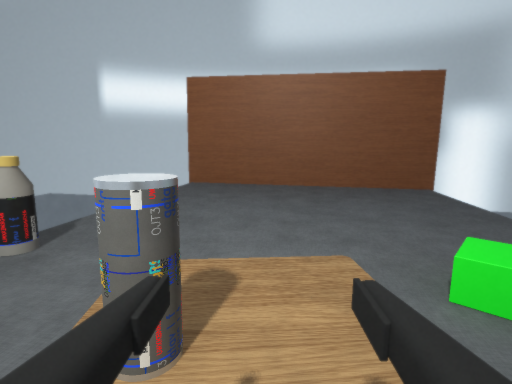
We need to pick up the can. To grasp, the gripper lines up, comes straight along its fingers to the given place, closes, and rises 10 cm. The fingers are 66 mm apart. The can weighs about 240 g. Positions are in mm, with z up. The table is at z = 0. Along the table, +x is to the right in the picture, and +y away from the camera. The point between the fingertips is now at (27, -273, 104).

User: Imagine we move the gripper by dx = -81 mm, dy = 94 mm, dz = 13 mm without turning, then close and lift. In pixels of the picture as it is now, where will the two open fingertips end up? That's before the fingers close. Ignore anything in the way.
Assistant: (89, 203) and (187, 204)

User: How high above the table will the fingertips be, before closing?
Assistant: 117 mm

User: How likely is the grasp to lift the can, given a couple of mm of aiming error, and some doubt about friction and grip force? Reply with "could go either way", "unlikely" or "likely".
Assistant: likely

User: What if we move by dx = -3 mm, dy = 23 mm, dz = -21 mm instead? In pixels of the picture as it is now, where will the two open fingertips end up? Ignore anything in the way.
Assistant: (178, 308) and (325, 311)

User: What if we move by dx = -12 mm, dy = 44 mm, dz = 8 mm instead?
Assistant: (170, 232) and (300, 234)

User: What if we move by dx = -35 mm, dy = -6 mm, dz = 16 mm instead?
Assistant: (59, 252) and (255, 256)
